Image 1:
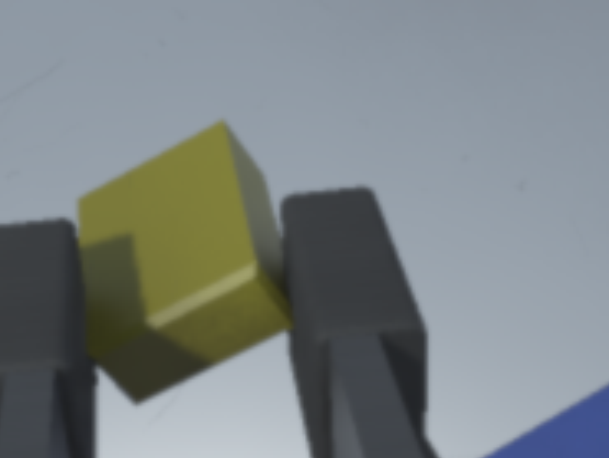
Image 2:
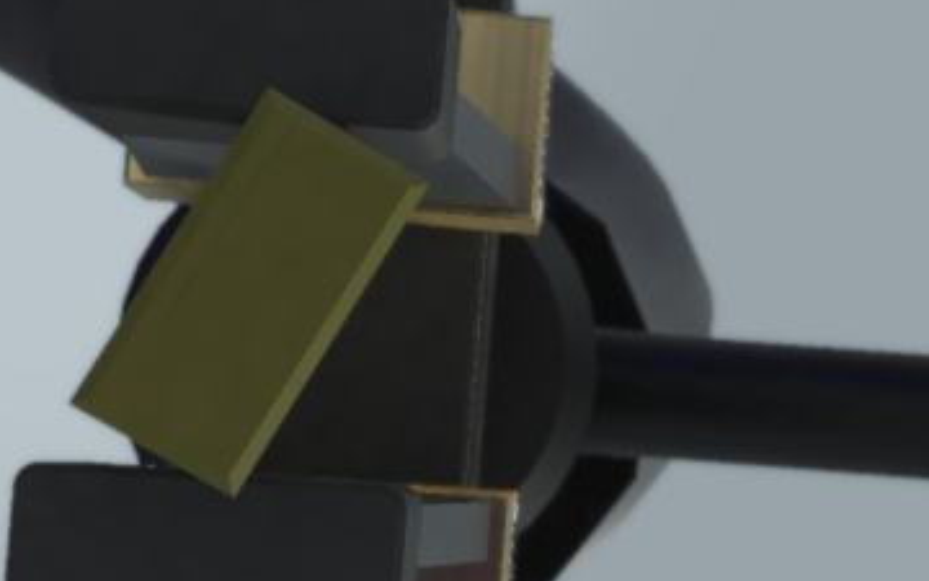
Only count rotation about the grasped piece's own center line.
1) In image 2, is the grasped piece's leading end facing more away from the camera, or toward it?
Toward
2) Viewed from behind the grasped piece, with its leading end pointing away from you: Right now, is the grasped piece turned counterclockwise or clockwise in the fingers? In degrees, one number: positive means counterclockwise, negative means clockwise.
26
